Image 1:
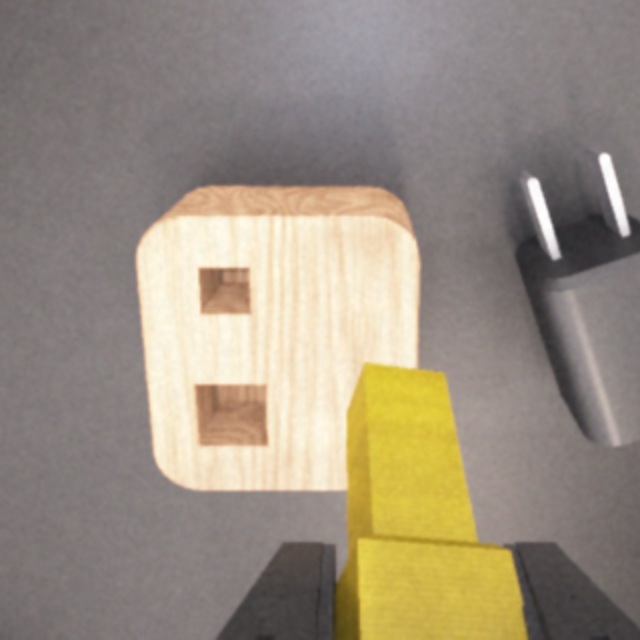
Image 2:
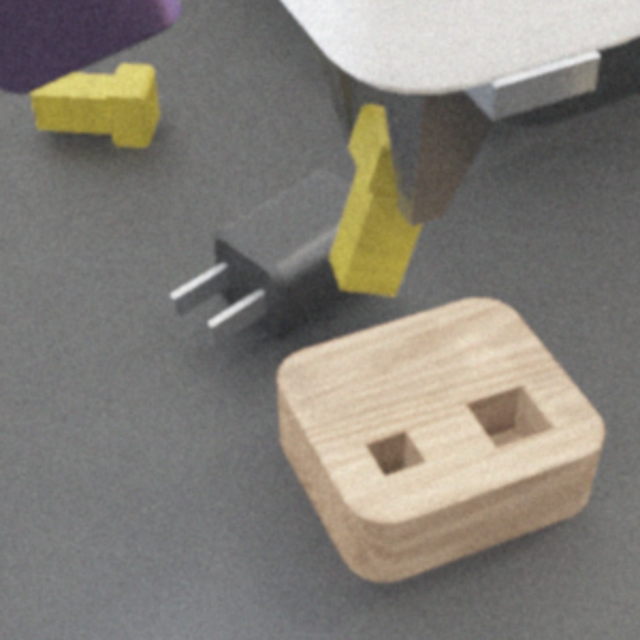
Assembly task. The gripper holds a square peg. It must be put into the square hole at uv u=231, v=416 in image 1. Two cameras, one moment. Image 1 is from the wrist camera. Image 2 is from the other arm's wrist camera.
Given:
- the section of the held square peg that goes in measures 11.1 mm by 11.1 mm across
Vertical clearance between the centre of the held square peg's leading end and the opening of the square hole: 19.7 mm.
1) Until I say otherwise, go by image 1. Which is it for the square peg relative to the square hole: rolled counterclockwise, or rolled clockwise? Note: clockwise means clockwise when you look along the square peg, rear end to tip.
clockwise
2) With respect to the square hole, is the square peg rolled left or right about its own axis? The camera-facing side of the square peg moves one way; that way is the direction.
right
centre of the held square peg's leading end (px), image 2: x=361, y=278
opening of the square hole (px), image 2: x=509, y=414
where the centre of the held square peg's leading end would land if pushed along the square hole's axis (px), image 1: x=386, y=320
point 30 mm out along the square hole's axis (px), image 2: x=528, y=299
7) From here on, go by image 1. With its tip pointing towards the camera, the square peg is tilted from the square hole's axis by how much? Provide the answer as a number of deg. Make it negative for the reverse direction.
18
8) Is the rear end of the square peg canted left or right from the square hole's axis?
right
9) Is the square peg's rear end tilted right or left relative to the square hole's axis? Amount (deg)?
5° right
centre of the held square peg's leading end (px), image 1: x=393, y=391
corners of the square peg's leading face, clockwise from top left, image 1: x=366, y=362, x=439, y=371, x=418, y=417, x=349, y=409
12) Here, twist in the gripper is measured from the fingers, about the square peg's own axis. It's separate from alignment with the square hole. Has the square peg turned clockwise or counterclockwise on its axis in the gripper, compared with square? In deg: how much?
14° clockwise
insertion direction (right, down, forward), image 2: [0.02, 0.67, 0.74]
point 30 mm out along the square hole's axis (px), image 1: x=178, y=573
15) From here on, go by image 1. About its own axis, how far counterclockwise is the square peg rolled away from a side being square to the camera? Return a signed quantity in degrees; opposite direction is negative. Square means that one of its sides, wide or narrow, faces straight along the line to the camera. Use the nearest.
-19
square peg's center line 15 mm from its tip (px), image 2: x=384, y=210
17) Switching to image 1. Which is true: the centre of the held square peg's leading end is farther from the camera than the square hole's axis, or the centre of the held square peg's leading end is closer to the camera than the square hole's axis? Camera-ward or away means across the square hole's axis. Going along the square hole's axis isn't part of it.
closer
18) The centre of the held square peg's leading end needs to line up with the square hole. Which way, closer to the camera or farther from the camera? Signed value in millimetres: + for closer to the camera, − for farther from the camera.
-23.4
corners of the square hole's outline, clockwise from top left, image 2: x=465, y=402, x=521, y=383, x=554, y=427, x=496, y=447
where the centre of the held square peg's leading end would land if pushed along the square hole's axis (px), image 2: x=359, y=351
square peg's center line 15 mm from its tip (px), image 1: x=405, y=504
